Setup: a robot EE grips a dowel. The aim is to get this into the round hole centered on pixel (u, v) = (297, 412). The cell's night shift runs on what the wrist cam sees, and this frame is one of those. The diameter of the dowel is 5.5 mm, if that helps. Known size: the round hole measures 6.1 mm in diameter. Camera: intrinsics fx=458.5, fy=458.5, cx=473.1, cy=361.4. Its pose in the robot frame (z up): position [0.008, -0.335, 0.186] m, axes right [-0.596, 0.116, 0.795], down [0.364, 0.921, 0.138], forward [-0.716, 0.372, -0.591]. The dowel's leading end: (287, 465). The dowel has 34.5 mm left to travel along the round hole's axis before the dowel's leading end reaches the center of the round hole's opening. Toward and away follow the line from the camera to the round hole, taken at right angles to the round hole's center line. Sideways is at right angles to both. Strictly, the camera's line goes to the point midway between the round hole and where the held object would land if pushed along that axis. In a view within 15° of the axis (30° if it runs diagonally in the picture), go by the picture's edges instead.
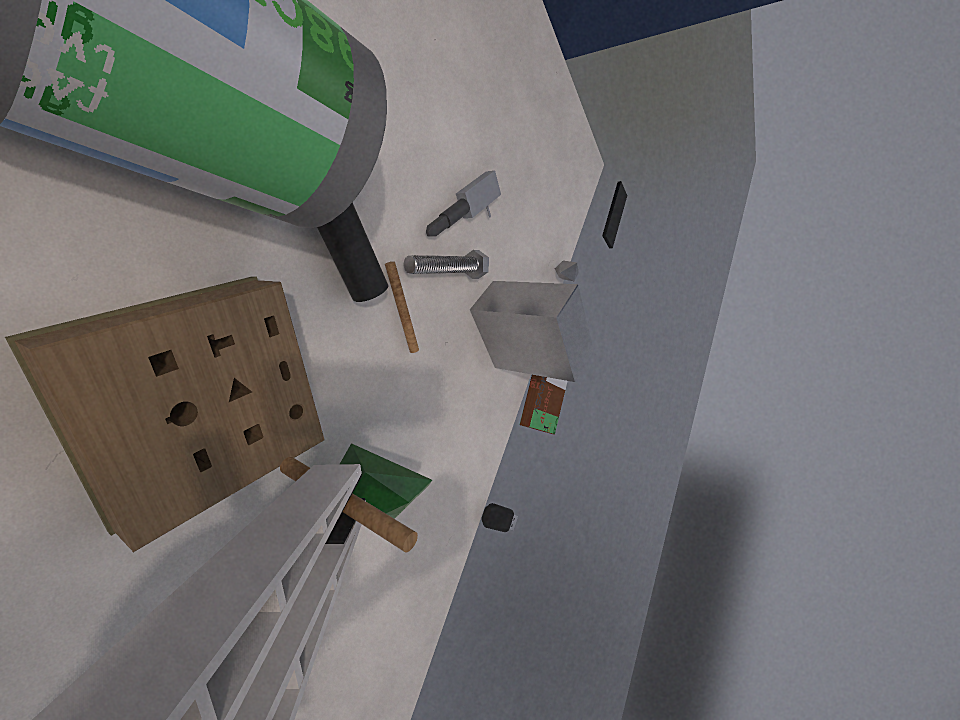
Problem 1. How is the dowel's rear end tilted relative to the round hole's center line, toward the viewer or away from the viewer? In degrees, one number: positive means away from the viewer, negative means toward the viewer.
8
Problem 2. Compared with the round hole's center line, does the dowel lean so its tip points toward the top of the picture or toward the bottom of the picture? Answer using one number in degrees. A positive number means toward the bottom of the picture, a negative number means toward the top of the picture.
-5
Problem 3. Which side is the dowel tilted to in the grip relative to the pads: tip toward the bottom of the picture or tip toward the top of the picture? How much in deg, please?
9 degrees up
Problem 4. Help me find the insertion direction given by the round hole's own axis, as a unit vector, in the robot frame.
[0.00, 0.00, -1.00]
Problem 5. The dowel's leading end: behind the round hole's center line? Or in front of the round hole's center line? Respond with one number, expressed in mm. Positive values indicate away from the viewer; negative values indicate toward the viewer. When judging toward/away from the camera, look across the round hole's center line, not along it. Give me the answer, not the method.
-18
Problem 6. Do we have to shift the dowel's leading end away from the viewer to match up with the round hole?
yes
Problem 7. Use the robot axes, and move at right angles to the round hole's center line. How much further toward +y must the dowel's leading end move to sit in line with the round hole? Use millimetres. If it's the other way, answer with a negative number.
2
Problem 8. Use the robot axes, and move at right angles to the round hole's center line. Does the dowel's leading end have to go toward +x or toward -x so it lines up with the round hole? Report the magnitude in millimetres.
25 mm -x
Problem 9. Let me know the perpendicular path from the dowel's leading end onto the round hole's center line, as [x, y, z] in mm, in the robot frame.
[-25.3, 1.8, 0.0]
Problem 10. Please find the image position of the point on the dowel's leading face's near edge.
(281, 463)
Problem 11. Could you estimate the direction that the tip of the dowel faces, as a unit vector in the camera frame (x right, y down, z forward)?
[-0.82, -0.27, 0.51]
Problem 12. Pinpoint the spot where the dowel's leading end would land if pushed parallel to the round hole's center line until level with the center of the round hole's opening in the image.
(234, 439)
